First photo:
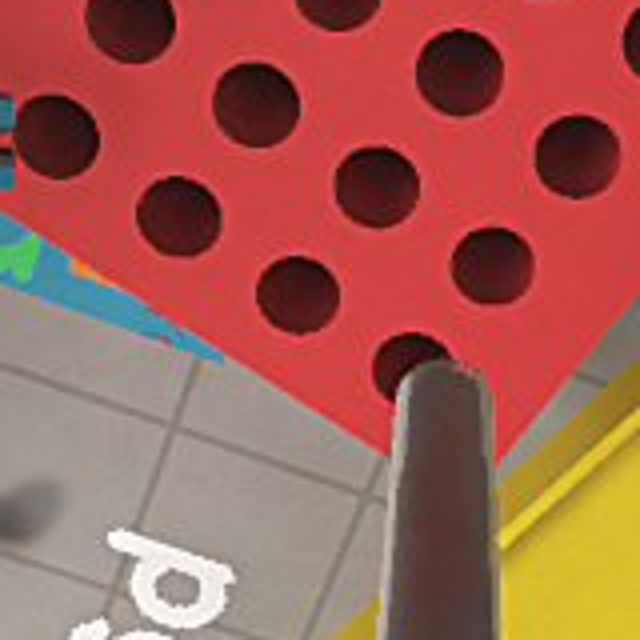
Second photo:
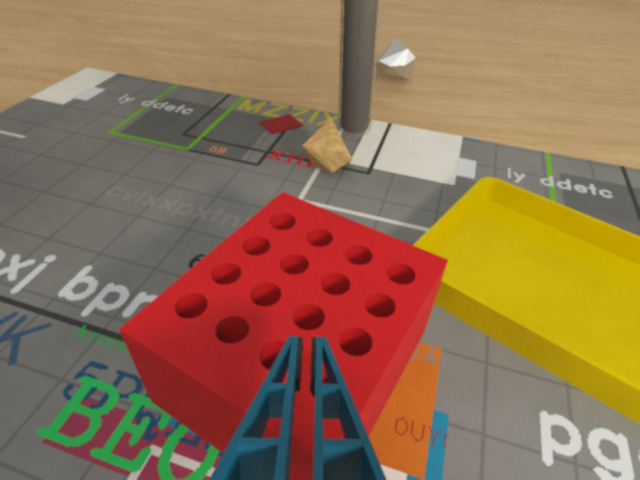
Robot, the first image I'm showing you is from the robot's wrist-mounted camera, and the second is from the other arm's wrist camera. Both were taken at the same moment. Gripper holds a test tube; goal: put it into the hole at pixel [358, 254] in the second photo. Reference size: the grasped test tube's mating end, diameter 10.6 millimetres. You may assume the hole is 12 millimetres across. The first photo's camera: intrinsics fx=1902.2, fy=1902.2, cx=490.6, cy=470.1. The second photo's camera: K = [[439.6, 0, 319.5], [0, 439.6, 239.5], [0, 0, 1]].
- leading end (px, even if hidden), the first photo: [444, 400]
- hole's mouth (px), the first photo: [492, 266]
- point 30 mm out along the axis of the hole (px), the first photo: [491, 353]
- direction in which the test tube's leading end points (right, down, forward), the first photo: [-0.01, -0.42, 0.91]
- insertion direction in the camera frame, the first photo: [0.00, -0.46, 0.89]
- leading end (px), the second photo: [354, 129]
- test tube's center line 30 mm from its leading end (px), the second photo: [359, 30]
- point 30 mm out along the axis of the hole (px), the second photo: [366, 198]
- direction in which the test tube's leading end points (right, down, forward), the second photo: [0.01, 0.75, 0.66]
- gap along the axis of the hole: 61.4 mm
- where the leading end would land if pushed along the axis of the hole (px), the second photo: [340, 263]
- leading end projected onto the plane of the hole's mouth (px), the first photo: [456, 211]
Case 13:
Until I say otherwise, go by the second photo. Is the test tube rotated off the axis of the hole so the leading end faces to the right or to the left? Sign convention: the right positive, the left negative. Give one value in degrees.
+3
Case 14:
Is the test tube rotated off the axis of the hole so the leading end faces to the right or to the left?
right
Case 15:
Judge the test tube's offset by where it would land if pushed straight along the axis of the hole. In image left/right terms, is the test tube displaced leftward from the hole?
Yes
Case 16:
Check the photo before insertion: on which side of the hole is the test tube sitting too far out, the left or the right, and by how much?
The left, 6.9 mm
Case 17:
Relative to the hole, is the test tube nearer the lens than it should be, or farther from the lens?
Nearer
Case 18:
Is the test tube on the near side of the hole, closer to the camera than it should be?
Yes
